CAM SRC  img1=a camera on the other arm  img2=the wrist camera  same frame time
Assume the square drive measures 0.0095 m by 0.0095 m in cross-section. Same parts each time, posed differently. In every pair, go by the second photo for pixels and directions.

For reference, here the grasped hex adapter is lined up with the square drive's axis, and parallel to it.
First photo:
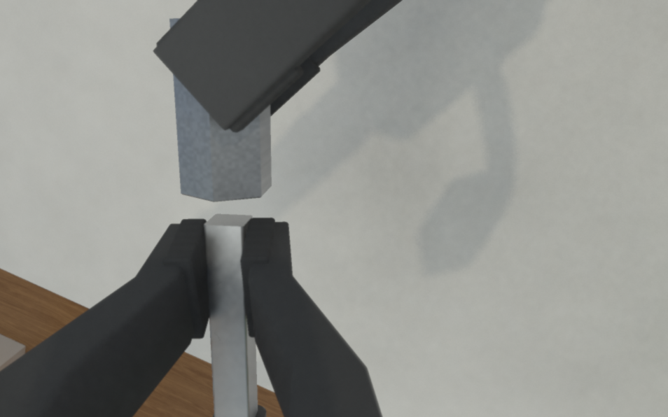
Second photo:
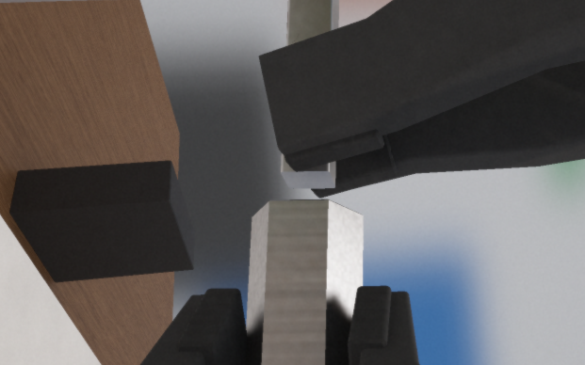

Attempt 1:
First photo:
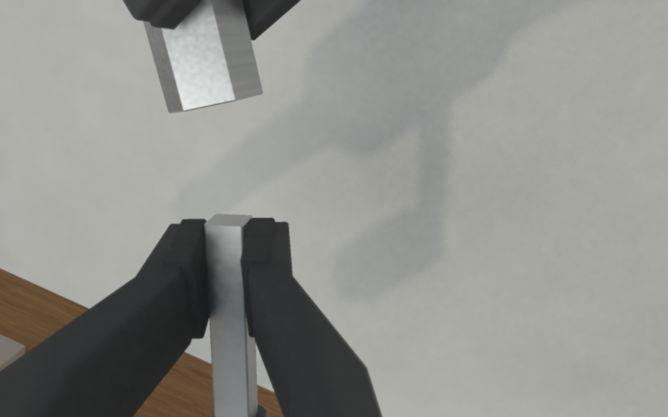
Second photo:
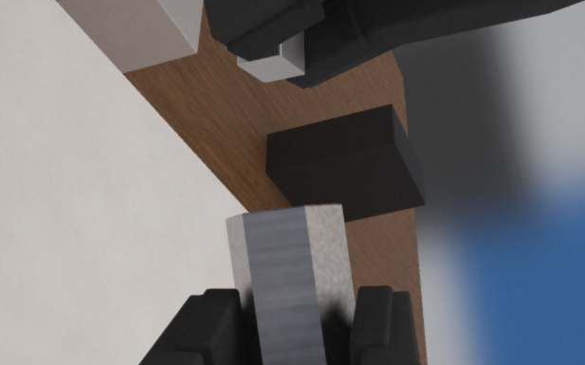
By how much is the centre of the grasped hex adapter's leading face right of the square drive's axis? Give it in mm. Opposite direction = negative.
2

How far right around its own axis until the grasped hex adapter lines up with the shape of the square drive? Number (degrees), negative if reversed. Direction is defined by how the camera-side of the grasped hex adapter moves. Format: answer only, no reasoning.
-20

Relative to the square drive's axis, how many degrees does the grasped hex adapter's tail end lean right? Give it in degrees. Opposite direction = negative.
7

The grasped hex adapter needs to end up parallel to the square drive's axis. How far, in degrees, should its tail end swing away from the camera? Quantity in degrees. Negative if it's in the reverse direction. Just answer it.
-10

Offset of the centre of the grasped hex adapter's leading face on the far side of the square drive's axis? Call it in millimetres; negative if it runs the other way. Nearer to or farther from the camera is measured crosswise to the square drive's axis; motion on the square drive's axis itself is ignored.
1

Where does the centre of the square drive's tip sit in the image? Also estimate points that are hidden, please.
[271, 69]

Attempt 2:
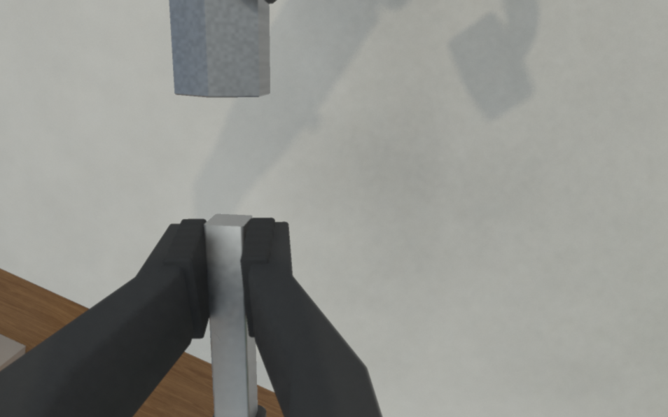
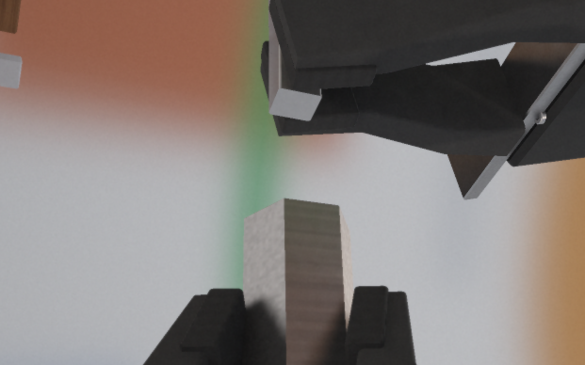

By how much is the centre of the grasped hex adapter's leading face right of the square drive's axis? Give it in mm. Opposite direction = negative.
0

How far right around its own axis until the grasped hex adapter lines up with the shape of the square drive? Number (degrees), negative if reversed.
0

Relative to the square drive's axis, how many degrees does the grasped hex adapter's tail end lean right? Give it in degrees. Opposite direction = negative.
0

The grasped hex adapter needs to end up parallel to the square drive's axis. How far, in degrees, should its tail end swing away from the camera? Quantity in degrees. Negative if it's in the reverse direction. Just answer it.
0

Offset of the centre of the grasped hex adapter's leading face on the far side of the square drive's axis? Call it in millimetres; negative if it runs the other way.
0

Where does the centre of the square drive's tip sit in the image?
[295, 105]

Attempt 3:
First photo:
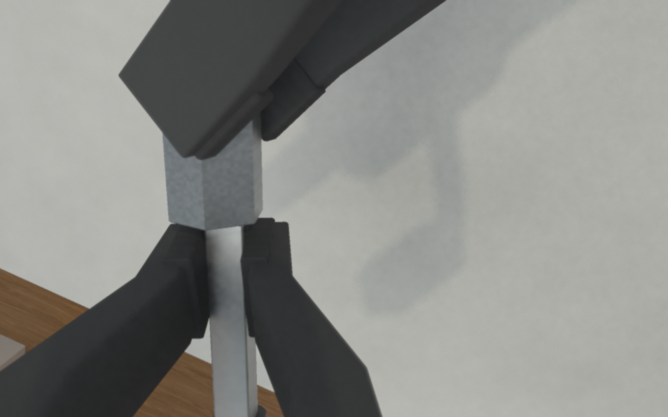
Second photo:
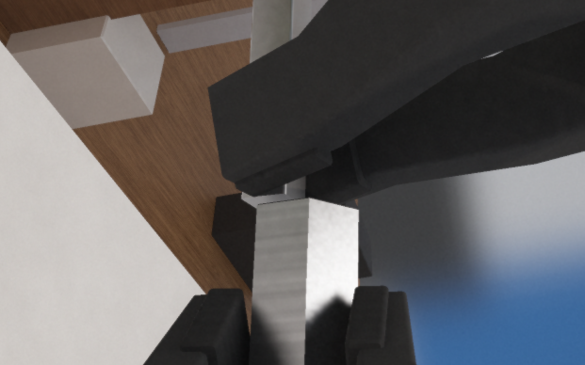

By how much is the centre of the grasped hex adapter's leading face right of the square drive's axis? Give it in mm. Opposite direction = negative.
7

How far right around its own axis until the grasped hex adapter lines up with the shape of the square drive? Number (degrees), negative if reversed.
4

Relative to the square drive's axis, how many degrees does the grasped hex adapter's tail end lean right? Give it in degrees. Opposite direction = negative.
0

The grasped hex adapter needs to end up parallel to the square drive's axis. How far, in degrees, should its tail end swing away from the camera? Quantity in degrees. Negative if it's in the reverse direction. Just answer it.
0

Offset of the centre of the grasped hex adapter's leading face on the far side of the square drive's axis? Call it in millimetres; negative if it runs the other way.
-3

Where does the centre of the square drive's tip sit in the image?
[273, 203]

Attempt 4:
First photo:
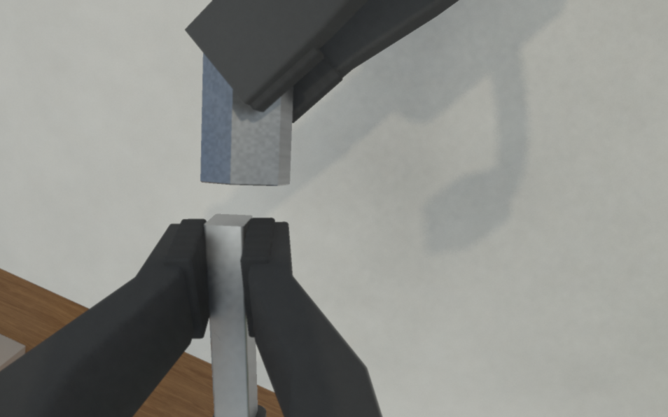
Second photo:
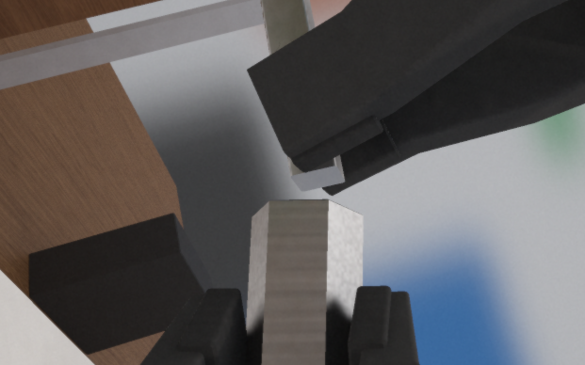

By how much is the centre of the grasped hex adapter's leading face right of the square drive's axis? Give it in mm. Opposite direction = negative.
-3

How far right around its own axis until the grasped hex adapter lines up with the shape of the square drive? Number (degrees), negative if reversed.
-4

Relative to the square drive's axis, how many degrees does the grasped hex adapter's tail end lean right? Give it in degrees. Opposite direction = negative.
-11

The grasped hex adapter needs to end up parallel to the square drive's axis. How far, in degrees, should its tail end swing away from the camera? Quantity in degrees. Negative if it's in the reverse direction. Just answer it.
-2

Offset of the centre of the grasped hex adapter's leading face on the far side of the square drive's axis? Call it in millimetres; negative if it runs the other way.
-3

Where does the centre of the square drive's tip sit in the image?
[318, 179]
